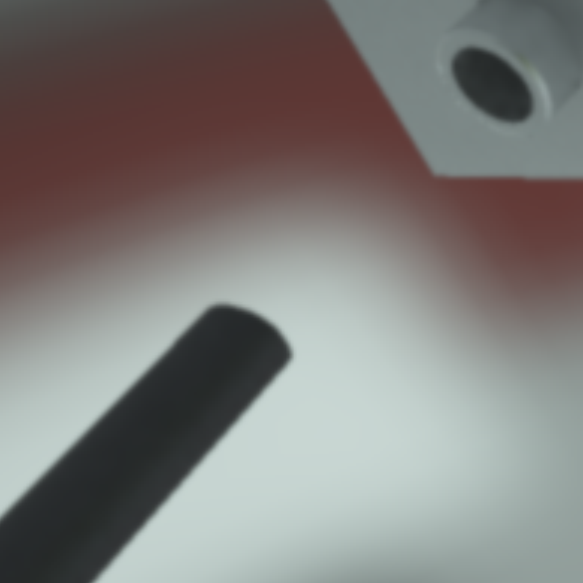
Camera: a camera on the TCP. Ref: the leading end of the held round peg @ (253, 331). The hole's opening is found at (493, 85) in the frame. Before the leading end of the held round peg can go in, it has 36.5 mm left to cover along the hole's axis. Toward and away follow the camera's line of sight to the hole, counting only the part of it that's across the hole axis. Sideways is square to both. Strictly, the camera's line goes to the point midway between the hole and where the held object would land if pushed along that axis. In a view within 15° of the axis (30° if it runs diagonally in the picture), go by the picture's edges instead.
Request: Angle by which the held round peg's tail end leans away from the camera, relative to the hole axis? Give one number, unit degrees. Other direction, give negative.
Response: 0
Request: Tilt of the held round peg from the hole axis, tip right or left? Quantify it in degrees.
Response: 0°
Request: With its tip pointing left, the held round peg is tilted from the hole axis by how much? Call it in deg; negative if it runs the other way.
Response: 0
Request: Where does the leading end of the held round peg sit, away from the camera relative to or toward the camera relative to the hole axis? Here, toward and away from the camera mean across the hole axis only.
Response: Away
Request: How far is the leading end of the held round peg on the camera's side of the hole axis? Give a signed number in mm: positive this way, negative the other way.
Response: -2.1
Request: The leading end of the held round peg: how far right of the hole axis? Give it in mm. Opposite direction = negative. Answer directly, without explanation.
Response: -0.4
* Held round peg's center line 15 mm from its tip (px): (129, 464)
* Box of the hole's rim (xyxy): [451, 47, 533, 123]
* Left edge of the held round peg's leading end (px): (221, 309)
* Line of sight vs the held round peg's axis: 52°
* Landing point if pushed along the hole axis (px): (476, 94)
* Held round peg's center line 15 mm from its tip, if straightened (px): (129, 464)
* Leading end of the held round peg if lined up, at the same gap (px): (273, 322)
